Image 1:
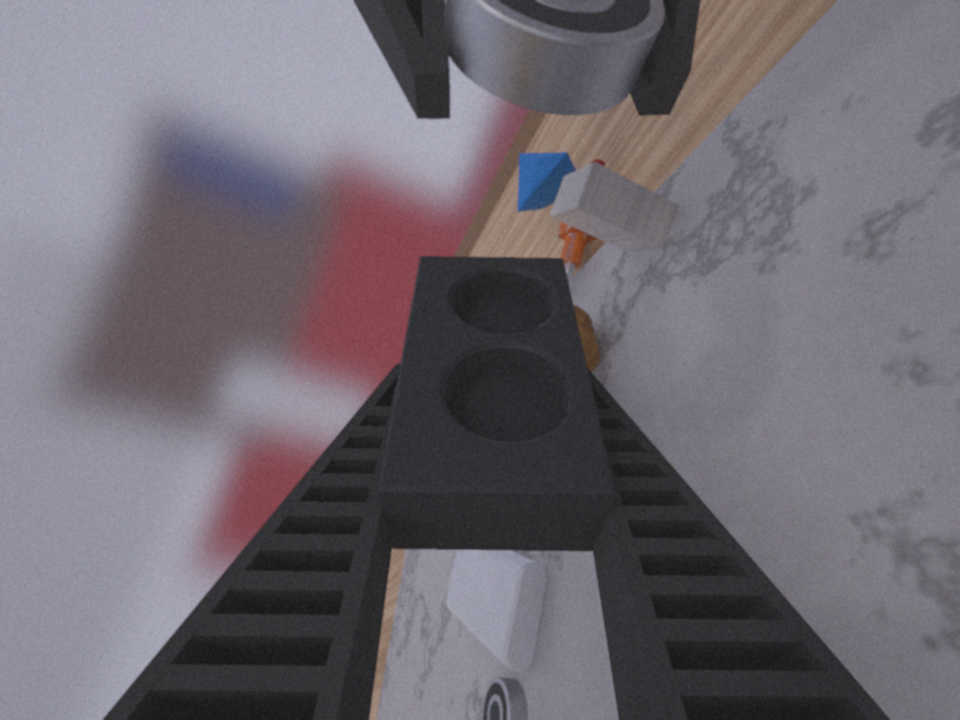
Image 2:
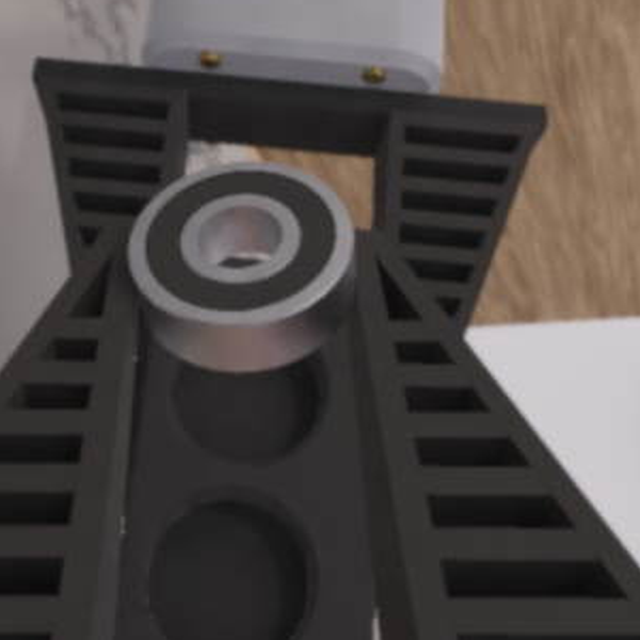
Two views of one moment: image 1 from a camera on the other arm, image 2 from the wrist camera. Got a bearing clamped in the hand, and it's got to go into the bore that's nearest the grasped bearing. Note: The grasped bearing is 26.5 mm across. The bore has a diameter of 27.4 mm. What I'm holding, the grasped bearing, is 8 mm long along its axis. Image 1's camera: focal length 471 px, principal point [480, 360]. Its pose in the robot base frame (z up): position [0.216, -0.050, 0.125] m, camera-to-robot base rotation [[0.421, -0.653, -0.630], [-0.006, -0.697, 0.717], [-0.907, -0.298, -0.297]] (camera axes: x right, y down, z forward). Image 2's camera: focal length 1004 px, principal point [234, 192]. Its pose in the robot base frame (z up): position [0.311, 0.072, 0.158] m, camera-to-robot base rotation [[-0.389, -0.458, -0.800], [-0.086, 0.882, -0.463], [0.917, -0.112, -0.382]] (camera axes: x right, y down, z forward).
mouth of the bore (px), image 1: [507, 387]
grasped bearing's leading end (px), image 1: [541, 50]
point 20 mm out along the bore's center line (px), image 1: [513, 314]
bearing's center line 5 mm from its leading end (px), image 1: [552, 9]
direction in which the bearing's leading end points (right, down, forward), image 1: [-0.17, 0.47, 0.87]
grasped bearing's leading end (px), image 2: [247, 282]
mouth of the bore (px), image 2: [247, 384]
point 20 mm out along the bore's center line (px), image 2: [251, 348]
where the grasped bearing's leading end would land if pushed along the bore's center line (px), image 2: [235, 414]
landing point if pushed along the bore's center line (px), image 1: [513, 368]
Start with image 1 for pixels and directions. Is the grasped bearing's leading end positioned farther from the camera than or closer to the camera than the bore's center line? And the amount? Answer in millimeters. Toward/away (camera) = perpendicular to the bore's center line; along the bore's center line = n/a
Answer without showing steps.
farther, 5.7 mm
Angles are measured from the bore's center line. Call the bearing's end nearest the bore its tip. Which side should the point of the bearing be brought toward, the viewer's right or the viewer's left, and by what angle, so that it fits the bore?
The viewer's right, 11°
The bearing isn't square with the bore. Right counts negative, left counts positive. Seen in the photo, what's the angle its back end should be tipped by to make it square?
11°
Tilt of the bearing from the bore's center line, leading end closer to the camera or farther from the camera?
farther
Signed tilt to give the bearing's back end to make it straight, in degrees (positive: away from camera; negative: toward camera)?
+17°
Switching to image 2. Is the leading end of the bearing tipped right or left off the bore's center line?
right
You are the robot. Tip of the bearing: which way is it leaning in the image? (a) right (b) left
a
